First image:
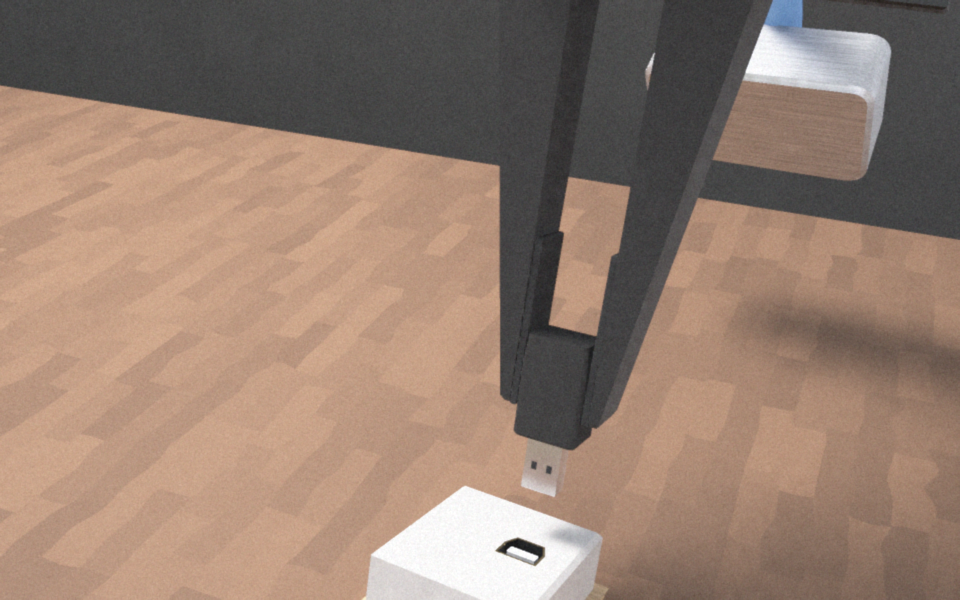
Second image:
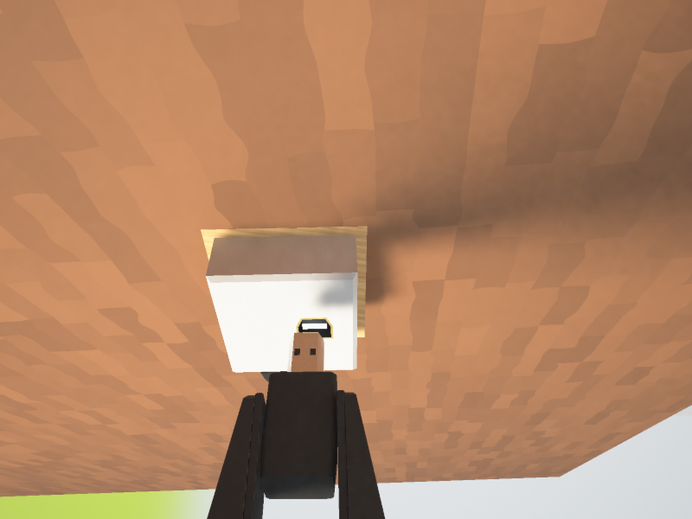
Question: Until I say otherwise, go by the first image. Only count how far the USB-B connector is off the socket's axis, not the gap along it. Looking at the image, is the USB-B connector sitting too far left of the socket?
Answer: No
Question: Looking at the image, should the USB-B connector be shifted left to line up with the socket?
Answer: Yes
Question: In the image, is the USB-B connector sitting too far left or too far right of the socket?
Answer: Right
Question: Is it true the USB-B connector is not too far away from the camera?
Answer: No
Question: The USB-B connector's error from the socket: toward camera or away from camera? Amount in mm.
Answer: Away from camera, 9 mm.
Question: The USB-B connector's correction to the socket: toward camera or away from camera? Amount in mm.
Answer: Toward camera, 9 mm.
